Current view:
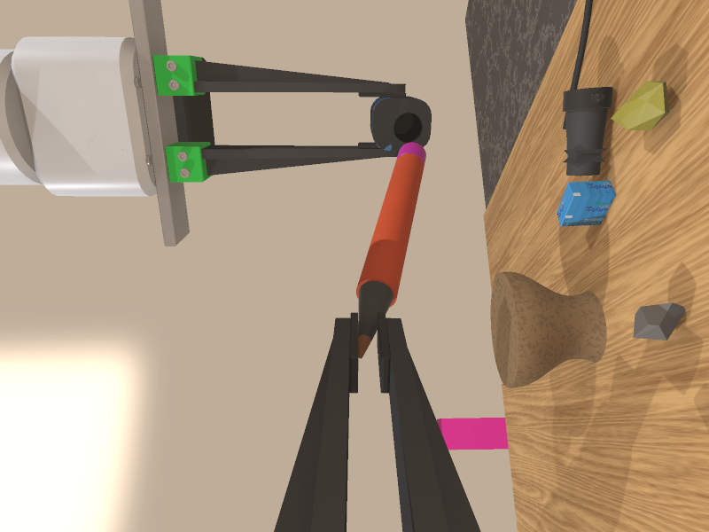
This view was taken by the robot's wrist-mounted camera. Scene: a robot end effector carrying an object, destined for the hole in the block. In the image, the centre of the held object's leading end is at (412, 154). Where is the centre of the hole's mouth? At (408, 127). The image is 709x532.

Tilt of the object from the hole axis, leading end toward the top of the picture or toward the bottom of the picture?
up
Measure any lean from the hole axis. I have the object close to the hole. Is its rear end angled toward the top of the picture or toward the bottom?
Bottom
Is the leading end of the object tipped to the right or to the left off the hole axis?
right
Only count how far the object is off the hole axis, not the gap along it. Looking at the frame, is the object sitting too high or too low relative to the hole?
Too low
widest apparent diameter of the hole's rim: 30 px
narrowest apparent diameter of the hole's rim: 28 px
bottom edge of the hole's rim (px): (407, 142)
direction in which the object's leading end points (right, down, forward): [0.21, -0.62, 0.76]
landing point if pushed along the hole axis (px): (410, 152)
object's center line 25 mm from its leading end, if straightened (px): (419, 163)
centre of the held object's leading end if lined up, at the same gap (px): (409, 129)
